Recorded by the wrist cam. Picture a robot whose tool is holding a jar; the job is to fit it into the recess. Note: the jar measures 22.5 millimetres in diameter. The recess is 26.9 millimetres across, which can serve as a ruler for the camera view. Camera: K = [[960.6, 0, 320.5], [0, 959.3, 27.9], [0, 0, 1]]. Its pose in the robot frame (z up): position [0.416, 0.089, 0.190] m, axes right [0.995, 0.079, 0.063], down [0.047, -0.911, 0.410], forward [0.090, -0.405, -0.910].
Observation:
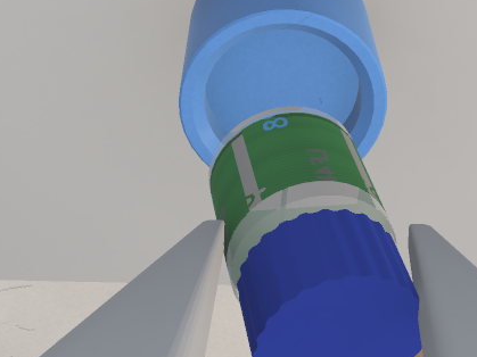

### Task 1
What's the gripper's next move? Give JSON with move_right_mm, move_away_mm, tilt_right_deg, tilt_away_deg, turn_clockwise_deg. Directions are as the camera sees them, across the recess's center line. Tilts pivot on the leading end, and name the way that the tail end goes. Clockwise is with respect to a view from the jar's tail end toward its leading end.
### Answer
{"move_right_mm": 0.9, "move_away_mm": 0.5, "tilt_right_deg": -10, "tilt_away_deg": -5, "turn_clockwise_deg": 0}
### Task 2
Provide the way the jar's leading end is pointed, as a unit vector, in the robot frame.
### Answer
[-0.18, 0.06, -0.98]
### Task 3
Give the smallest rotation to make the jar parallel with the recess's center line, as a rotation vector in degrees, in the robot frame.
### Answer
[-4, -10, 0]
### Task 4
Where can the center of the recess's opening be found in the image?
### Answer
(283, 106)
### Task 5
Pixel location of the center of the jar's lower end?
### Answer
(280, 161)
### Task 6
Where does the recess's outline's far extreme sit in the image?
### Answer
(287, 173)
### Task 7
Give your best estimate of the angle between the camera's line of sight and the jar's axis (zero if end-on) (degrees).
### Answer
38°
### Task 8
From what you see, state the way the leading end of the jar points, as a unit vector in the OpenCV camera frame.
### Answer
[-0.23, -0.47, 0.85]
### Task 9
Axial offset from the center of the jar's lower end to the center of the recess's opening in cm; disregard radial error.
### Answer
1.81 cm
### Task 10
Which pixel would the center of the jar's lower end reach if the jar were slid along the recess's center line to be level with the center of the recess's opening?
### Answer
(278, 104)
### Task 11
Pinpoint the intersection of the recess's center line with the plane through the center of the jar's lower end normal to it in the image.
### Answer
(287, 163)
